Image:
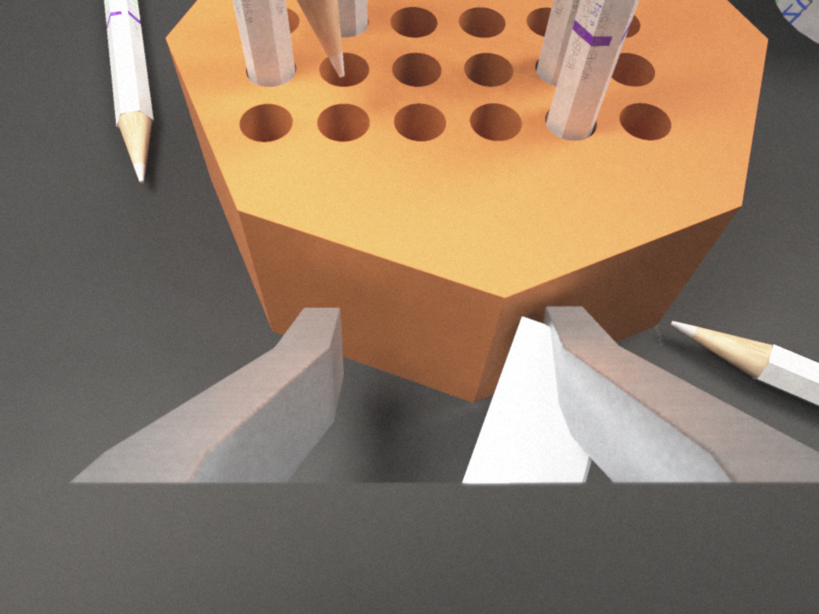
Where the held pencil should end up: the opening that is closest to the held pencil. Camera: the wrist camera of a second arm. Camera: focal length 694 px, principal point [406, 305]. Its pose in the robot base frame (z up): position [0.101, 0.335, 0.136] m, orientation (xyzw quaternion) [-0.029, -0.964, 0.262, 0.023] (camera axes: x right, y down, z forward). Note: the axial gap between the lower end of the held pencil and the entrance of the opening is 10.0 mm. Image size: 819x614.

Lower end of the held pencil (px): [341, 75]
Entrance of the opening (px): [343, 122]
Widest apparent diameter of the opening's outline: 53 px
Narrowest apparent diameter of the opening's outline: 38 px
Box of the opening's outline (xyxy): [317, 103, 369, 141]
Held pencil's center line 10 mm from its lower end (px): [326, 25]
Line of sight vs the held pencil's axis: 52°
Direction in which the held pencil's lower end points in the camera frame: [0.17, 0.52, 0.83]
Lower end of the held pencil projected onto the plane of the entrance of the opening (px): [344, 118]
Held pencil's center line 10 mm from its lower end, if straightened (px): [338, 25]
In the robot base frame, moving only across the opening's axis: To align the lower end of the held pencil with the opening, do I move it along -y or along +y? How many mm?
+y, 1.0 mm
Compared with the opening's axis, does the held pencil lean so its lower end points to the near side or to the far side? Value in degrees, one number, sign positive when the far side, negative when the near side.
-3
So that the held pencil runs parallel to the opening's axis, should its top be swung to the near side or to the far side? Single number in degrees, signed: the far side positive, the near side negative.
-3
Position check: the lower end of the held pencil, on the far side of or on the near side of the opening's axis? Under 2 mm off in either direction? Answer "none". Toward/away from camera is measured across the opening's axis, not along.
none
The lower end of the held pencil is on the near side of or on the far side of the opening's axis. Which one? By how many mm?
Far side, 1.0 mm
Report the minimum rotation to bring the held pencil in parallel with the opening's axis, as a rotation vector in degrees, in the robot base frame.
[-2, -11, 0]
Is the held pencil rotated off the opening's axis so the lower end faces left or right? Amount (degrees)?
Right, 11°
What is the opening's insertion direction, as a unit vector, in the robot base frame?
[0.00, 0.00, -1.00]
